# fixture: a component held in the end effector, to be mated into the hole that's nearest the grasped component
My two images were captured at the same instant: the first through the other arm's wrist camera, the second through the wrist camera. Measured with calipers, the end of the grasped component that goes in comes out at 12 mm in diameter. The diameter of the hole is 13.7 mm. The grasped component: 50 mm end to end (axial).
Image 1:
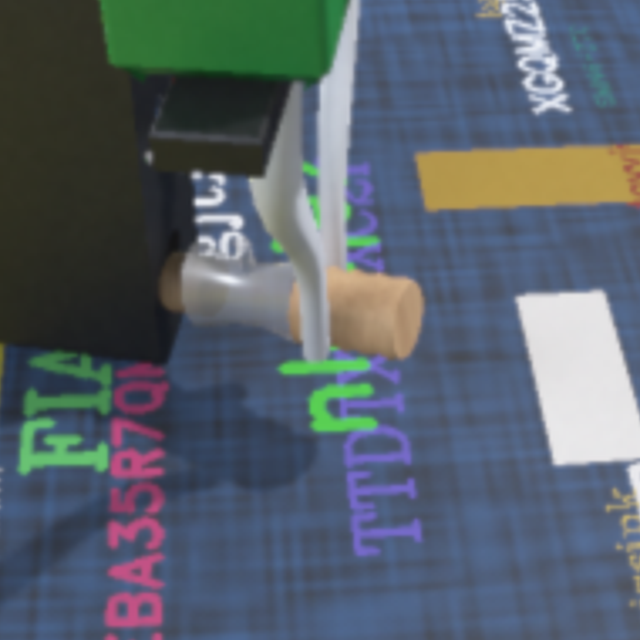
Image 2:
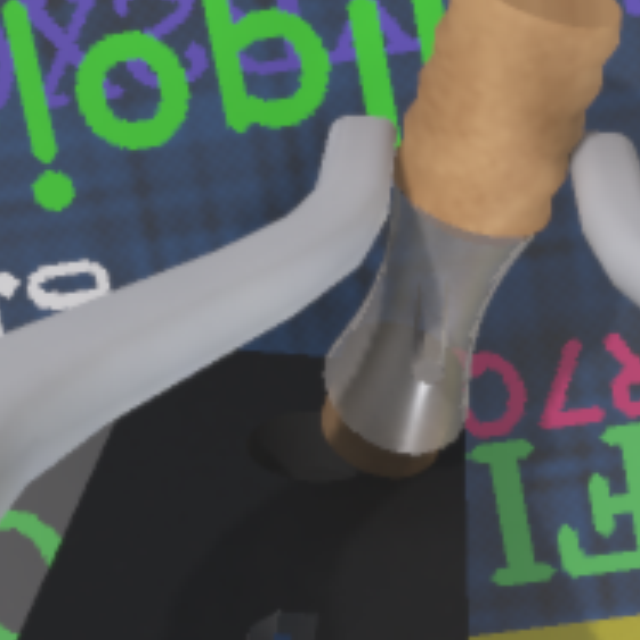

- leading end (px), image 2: [378, 435]
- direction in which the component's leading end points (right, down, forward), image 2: [-0.29, 0.90, 0.34]
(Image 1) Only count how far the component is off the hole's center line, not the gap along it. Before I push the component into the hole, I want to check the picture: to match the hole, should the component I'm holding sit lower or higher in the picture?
higher
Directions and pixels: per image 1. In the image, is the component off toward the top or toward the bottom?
Bottom
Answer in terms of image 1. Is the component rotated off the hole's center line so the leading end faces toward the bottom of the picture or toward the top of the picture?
up
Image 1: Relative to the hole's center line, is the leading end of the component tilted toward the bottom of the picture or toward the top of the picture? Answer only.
up
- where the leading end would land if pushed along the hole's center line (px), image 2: [377, 452]
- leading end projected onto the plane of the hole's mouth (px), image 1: [165, 279]
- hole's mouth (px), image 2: [315, 445]
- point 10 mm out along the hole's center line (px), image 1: [220, 266]
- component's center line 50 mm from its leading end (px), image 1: [406, 320]
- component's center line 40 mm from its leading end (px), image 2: [505, 89]
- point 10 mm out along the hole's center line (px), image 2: [320, 351]
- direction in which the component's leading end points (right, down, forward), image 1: [-0.89, -0.14, 0.43]
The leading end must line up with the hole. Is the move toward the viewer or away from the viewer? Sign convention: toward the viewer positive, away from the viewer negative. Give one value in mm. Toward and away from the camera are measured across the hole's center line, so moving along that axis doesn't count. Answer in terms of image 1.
-4.8
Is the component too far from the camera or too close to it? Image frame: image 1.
Too close to the camera, by 4.8 mm.
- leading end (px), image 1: [174, 280]
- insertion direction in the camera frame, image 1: [-0.98, -0.11, 0.15]
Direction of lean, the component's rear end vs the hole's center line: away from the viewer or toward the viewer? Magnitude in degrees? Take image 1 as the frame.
toward, 17 degrees
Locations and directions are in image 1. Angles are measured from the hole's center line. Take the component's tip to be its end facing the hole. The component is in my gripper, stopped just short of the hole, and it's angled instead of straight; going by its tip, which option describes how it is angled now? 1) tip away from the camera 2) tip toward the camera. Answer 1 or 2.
1
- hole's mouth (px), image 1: [172, 260]
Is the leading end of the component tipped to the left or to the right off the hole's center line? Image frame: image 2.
left
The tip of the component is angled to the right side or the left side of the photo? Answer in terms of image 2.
It is angled to the left side.
